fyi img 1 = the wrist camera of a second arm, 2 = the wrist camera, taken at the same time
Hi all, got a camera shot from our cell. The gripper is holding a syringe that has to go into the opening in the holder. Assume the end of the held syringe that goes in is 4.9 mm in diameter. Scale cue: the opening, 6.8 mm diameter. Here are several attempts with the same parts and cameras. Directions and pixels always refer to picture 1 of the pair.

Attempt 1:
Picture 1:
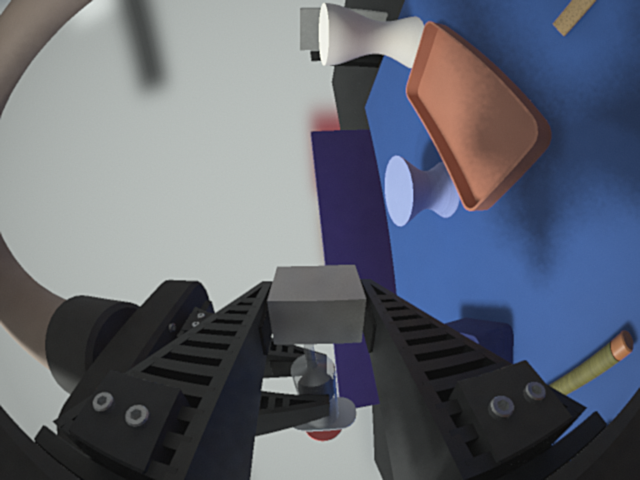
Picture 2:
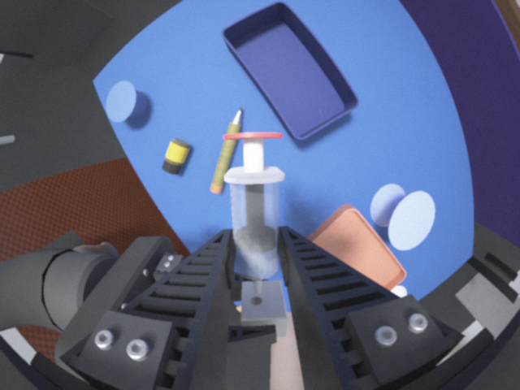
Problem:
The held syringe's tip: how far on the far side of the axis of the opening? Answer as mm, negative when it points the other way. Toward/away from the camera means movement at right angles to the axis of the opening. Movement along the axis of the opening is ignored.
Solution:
1.2
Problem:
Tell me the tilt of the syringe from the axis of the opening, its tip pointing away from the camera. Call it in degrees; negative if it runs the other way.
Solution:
-1
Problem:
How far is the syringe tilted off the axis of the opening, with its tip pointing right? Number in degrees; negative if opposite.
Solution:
-4
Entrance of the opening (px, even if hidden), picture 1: x=312, y=330
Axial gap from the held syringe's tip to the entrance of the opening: 9.1 mm

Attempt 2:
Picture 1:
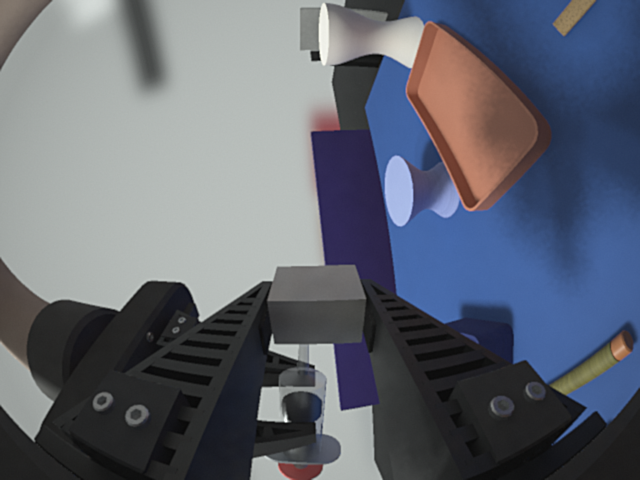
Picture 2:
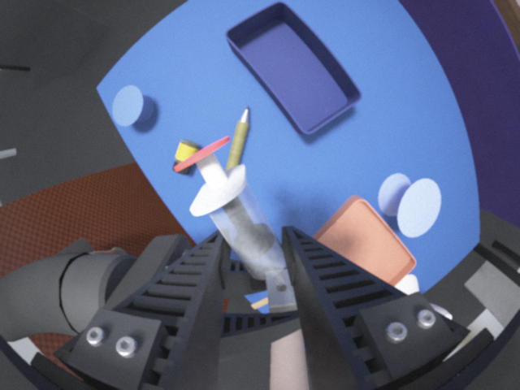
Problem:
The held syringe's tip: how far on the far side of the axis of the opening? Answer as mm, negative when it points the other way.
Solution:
-0.3
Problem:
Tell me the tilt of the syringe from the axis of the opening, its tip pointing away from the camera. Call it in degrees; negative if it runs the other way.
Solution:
21
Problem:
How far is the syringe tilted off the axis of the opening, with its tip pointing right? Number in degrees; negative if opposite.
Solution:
5
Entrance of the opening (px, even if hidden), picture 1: x=312, y=330
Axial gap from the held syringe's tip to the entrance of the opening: 7.4 mm

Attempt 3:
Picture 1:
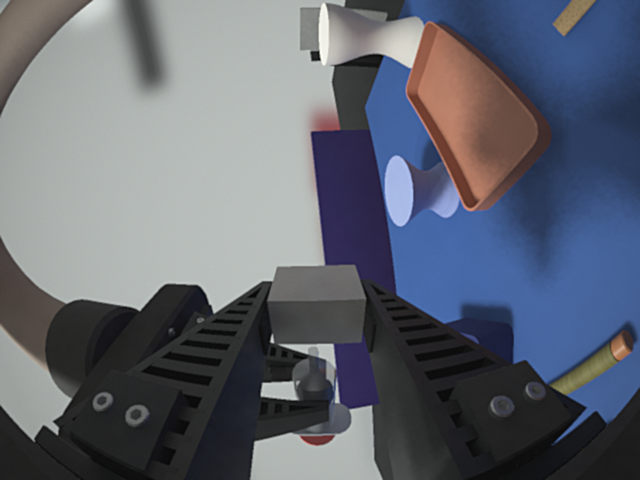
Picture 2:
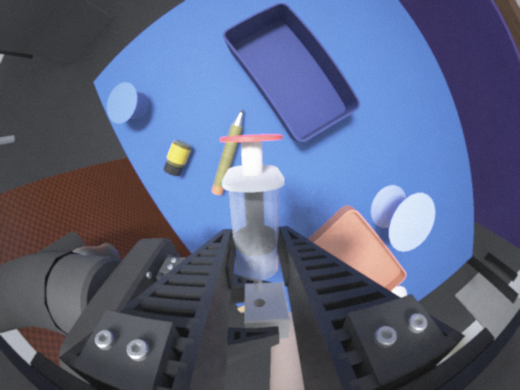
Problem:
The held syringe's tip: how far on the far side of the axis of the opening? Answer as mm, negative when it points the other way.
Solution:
0.0
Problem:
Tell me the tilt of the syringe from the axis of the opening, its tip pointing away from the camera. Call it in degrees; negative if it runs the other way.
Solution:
0
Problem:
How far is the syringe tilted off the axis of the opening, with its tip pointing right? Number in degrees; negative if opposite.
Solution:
0
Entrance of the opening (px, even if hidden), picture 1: x=312, y=330
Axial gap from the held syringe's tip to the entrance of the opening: 10.9 mm

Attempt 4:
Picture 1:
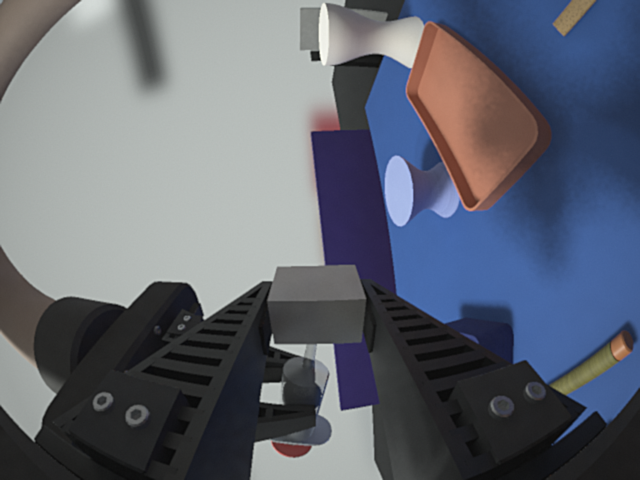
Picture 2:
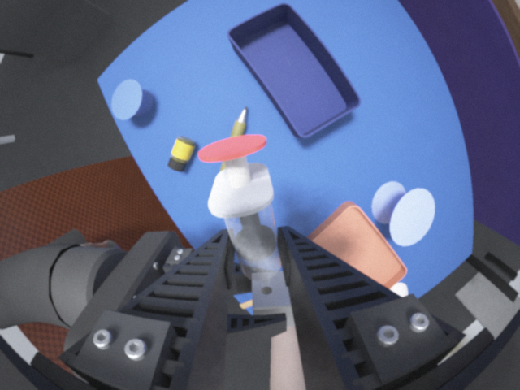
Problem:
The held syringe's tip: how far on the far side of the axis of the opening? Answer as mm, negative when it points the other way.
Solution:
0.0
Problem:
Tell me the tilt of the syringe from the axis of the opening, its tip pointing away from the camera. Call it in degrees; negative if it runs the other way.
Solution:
8
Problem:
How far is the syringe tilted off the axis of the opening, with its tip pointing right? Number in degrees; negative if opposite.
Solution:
11
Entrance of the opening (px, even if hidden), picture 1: x=312, y=330
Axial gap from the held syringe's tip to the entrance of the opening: 6.3 mm

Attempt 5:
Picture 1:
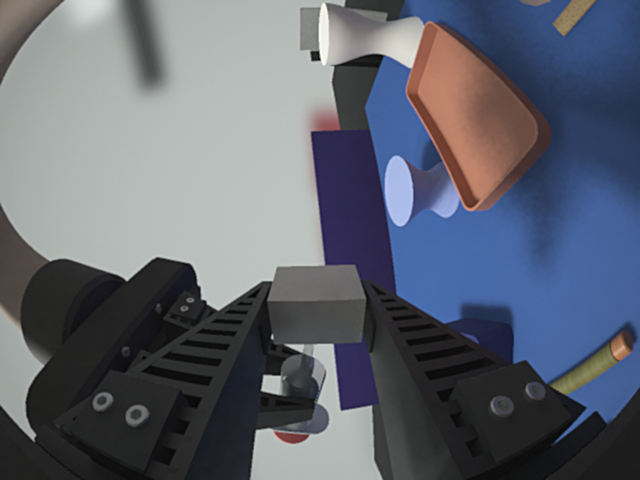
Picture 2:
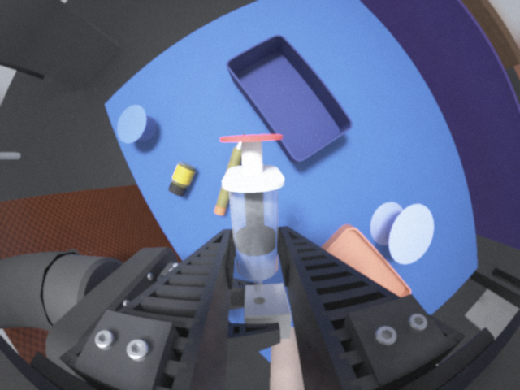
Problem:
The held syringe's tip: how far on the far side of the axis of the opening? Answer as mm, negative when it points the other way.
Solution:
-0.1
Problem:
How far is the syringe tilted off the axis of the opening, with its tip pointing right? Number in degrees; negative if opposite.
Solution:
10
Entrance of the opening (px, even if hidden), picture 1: x=312, y=330
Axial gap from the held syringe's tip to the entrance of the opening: 8.7 mm

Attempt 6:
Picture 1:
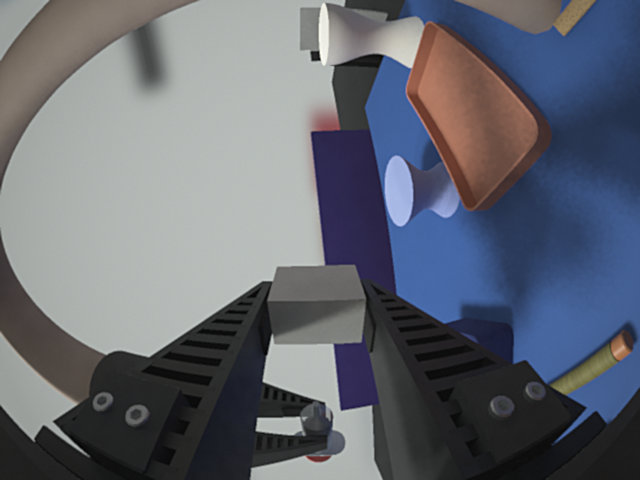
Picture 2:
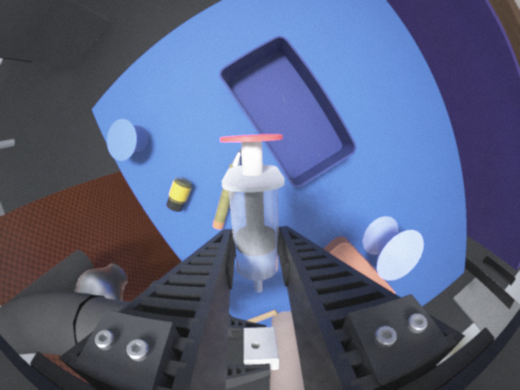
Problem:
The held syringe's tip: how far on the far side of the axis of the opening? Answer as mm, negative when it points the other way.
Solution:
4.7
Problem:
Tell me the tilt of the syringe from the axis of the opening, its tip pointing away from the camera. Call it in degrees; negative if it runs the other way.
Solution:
0
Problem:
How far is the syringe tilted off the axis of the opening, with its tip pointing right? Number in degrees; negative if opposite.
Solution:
0
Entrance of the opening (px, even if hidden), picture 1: x=312, y=330
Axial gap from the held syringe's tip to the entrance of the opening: 62.5 mm
